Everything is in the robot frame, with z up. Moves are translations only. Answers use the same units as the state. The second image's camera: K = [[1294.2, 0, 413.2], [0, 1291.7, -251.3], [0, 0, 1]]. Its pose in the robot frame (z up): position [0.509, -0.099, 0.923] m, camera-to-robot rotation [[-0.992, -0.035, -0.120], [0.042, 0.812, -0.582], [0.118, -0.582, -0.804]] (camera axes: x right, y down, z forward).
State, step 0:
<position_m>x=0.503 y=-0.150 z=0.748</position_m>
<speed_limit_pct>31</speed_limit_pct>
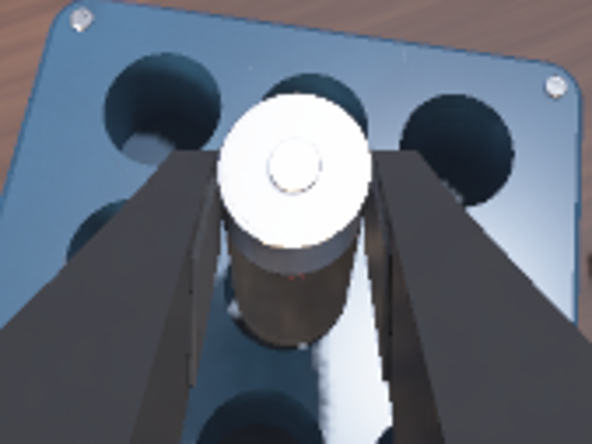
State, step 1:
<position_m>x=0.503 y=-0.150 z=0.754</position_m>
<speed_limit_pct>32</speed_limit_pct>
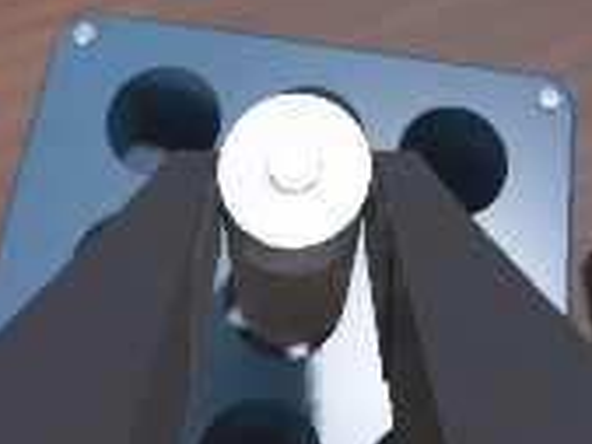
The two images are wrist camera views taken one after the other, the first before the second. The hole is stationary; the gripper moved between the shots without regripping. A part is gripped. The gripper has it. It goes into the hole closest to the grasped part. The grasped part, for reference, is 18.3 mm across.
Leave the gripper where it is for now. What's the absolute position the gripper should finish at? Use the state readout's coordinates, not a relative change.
x=0.503 y=-0.150 z=0.754

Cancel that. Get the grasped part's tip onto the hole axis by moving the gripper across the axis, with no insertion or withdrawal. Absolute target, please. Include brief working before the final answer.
Now at x=0.503 y=-0.150 z=0.754
Move by x=0.001 y=-0.001 z=0.000
x: 0.503 + 0.001 = 0.504
y: -0.150 - 0.001 = -0.151
z: 0.754 + 0.000 = 0.754
Answer: x=0.504 y=-0.151 z=0.754

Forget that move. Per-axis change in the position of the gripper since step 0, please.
x=0.000 y=0.000 z=0.006

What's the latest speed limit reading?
32%

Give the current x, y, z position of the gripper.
x=0.503 y=-0.150 z=0.754
